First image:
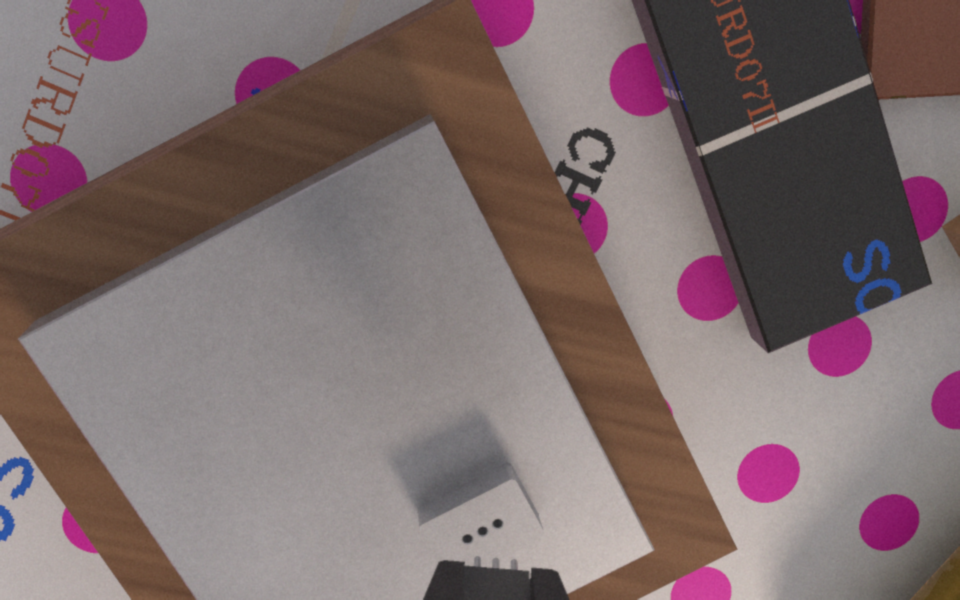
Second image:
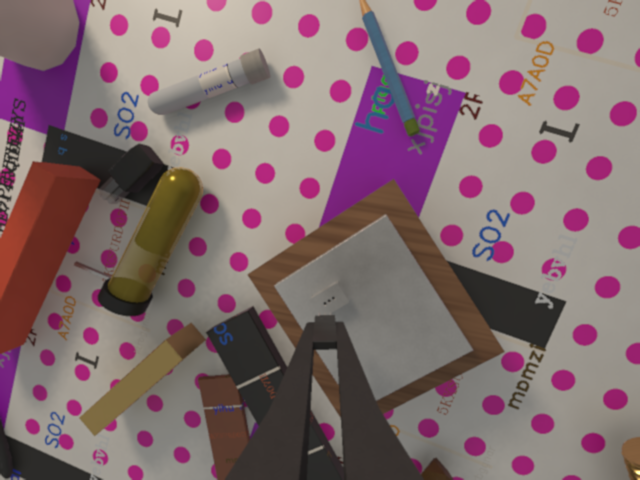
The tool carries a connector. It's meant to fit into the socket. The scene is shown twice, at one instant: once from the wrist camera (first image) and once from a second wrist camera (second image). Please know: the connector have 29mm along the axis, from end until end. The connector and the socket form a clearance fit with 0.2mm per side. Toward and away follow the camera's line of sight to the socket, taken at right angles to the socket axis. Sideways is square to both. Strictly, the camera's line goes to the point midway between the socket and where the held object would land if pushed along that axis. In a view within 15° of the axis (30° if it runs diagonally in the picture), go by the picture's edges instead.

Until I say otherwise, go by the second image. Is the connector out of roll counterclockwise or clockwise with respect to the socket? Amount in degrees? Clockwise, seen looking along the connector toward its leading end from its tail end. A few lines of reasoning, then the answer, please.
Across its leading end, its midline runs from (318, 313) to (331, 313)
Matched to the socket, that would run from (319, 316) to (330, 309)
So it's rolled about 32° clockwise
So: 32° clockwise
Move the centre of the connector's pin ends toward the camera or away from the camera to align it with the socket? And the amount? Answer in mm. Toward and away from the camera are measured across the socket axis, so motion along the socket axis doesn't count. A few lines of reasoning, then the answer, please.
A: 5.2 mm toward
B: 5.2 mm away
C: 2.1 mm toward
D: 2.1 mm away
The second image: leading end at (325, 313), socket at (329, 300)
The first image: leading end at (495, 560), socket at (482, 531)
Let g be the gap along the axis, d the offset away from the second image's camera, and s the offset to the right in the second image
s ≈ 0.5 mm
In the second image it looks 5.7 mm out along the axis: 0.3 g + 0.95 d = 5.7
In the first image it looks 4.3 mm out along the axis: 0.48 g - 0.68 d - 0.56 s = 4.3
Solving: g = 12.5 mm, d = 2.1 mm
So: C
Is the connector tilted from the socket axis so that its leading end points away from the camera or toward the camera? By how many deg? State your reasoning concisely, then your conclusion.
Leading end at (325, 313)
20 mm back along its center line: (324, 333)
If it were straight, that would be at (318, 329)
The difference has a component of 1.3 px away from the camera
At about 2.45 px/mm, that's 1.3 / 2.45 = 0.5 mm
Its tail end leans asin(0.5 / 20) = 1° that way, so its leading end points toward the camera
So: 1° toward
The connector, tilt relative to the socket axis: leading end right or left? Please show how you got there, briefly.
Leading end at (325, 313)
20 mm back along its center line: (324, 333)
If it were straight, that would be at (318, 329)
The difference has a component of 7.8 px right
At about 2.59 px/mm, that's 7.8 / 2.59 = 3.0 mm
Its tail end leans asin(3.0 / 20) = 9° that way, so its leading end points left
So: Left
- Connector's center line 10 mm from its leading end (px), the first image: (495, 593)
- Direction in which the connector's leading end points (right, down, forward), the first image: [0.02, -0.19, 0.98]
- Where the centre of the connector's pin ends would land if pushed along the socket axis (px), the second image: (328, 305)
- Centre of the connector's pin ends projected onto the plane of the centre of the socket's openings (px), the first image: (486, 519)
